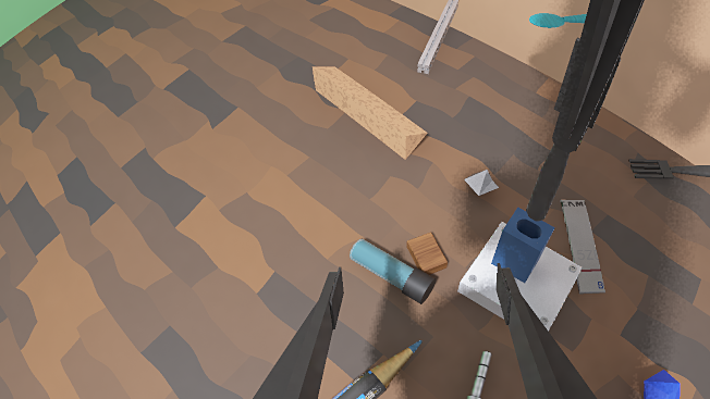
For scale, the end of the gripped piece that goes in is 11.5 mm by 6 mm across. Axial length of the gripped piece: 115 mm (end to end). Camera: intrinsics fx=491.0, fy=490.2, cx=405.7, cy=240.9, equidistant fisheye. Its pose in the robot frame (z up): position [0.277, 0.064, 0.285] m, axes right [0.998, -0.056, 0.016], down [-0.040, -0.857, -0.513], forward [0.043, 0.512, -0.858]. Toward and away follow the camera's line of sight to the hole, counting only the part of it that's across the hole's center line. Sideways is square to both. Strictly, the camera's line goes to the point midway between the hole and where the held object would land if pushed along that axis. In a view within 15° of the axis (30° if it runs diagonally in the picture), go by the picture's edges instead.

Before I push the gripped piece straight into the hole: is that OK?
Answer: Yes. It's lined up and straight, so slide it straight in.

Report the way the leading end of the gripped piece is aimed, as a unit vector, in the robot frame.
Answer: [0.00, 0.00, -1.00]

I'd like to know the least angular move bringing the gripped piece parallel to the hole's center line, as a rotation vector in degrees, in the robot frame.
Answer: [0, 0, 0]

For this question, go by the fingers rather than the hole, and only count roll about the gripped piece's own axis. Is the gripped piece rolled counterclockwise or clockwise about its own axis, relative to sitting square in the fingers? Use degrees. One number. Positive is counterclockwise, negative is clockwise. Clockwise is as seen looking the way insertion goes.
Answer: 0.0

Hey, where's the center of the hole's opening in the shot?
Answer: (529, 228)

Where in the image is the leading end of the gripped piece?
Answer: (534, 217)

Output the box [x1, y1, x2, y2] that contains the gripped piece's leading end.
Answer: [528, 213, 539, 221]

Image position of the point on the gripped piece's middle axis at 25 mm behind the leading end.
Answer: (545, 190)

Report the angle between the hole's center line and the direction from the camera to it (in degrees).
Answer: 35.5

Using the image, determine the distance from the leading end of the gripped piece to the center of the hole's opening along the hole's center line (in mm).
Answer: 11.9

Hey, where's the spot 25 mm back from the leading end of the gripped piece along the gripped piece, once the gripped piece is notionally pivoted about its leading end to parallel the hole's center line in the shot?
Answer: (545, 190)

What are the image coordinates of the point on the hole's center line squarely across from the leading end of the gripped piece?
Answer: (534, 217)

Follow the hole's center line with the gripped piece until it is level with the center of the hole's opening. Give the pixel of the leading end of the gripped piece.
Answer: (529, 228)
